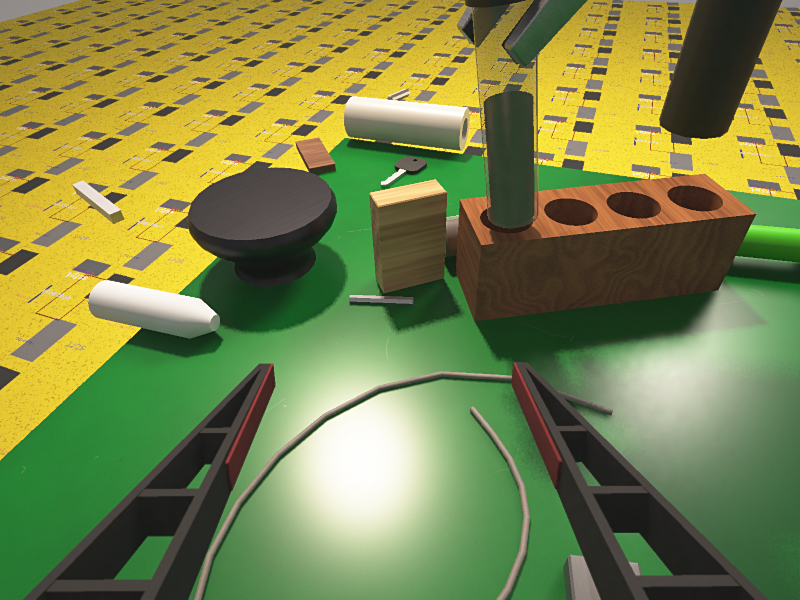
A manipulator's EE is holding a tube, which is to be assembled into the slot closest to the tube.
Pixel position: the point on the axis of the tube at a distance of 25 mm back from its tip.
[511, 172]

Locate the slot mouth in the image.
[506, 218]

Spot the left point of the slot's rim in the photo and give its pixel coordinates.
[480, 216]

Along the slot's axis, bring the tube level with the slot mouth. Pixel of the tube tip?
[511, 229]

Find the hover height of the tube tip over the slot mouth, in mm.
7.9

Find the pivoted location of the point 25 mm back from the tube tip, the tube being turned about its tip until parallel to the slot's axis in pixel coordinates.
[518, 172]

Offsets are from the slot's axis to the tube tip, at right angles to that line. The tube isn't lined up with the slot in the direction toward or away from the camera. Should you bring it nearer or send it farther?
Farther

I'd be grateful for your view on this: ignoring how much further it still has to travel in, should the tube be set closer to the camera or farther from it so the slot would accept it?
farther

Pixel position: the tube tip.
[512, 216]

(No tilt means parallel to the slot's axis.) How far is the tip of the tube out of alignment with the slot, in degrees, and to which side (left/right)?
9 degrees, right

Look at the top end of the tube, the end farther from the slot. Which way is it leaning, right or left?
Left

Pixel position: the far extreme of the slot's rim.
[508, 205]
